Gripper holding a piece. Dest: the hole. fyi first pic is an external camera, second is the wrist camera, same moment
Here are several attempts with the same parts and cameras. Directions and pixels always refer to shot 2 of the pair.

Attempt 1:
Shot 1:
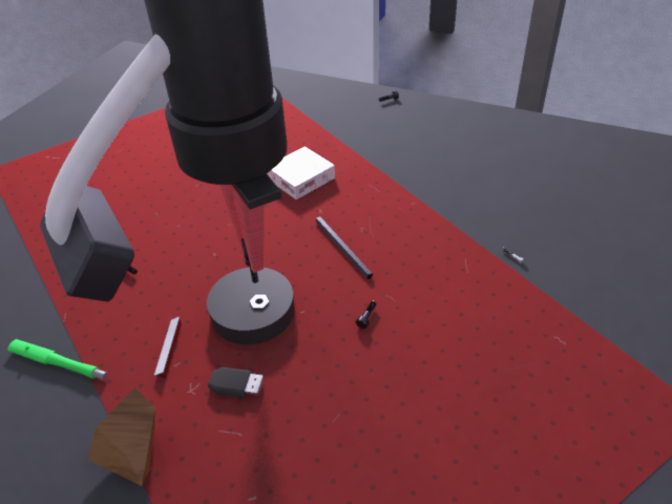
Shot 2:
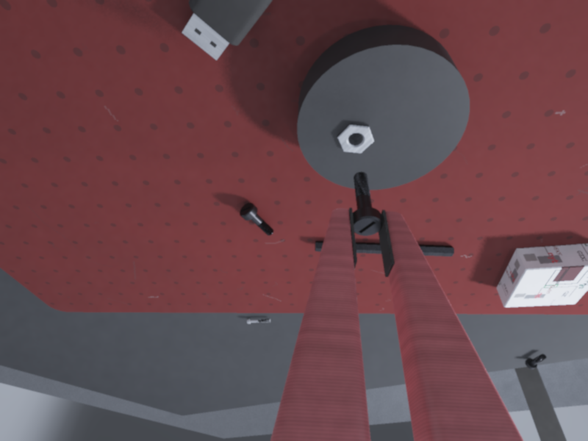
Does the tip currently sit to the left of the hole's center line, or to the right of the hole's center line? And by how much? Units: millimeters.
0.0 mm
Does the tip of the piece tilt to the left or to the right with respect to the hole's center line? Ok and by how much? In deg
0.0°
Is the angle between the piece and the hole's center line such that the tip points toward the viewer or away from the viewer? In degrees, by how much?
0.0°
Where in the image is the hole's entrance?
(355, 140)
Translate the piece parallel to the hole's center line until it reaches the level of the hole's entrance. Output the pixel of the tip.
(355, 140)
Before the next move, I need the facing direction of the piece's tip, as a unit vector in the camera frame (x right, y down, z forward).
[0.04, -0.76, 0.65]
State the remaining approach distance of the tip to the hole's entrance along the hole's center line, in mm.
21.1 mm

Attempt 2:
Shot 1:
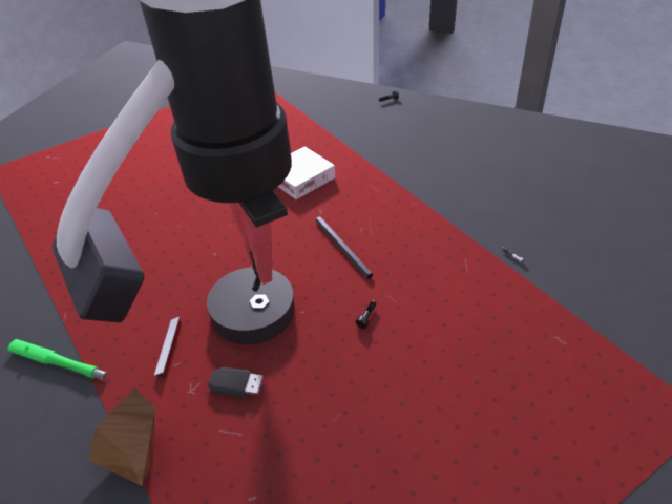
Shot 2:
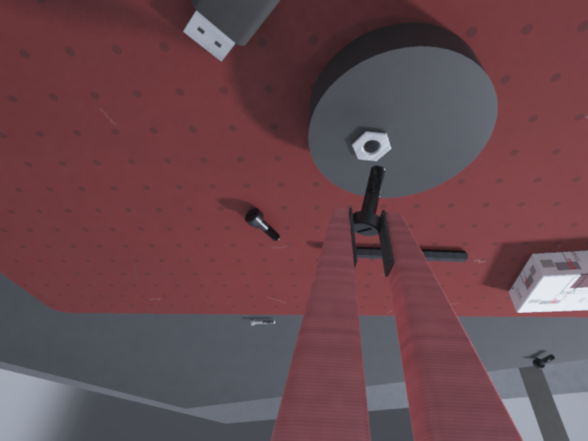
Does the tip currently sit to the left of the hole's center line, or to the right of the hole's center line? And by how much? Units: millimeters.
1.1 mm right
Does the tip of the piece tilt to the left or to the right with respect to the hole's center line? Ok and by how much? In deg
17.8° right
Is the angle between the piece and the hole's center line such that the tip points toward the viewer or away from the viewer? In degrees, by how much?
10.1° toward
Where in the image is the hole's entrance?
(371, 147)
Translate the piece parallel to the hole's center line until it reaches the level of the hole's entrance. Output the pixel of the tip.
(374, 145)
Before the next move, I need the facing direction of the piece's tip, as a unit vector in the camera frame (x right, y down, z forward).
[0.28, -0.88, 0.39]
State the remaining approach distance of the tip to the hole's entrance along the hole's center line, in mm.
12.5 mm
